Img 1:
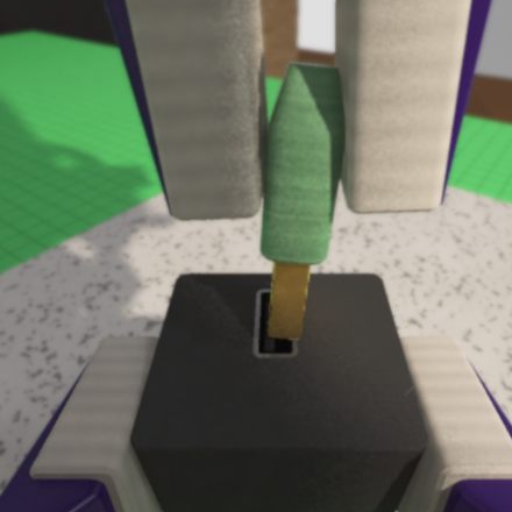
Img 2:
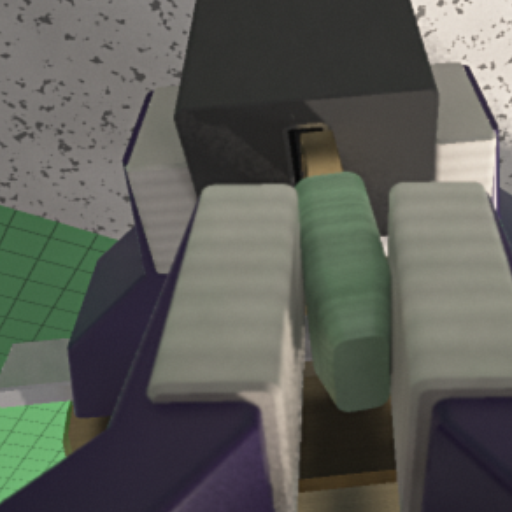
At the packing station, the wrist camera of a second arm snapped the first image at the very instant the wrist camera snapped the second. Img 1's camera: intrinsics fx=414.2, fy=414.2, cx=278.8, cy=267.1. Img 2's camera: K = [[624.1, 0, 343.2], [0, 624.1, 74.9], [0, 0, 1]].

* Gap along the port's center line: 0.16 cm
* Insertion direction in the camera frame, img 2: [-0.08, -0.63, 0.77]
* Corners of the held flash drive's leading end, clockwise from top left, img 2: (299, 132), (332, 128), (337, 200), (305, 204)
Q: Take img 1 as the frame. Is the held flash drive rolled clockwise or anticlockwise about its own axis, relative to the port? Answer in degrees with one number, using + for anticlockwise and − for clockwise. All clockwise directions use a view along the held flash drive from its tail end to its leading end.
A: -1
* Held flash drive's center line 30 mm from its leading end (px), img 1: (308, 93)
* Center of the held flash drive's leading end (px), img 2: (318, 167)
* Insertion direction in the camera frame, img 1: [0.00, 0.77, 0.64]
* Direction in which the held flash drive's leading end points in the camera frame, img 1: [-0.09, 0.89, 0.46]
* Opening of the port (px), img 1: (275, 320)
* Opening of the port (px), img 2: (309, 159)
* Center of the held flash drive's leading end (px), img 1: (284, 314)
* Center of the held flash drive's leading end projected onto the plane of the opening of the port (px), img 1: (284, 321)
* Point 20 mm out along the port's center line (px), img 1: (274, 204)
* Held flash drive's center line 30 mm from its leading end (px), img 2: (356, 348)
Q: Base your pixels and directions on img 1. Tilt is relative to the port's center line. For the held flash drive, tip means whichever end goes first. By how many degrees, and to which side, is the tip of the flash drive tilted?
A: 5° to the left
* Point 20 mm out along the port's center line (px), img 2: (315, 288)
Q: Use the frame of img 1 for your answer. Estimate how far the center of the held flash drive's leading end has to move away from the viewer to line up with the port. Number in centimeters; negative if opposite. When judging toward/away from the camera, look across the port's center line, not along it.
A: 0.02
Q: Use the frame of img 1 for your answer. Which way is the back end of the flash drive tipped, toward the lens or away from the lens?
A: Away from the lens
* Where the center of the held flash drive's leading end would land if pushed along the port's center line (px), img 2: (318, 159)
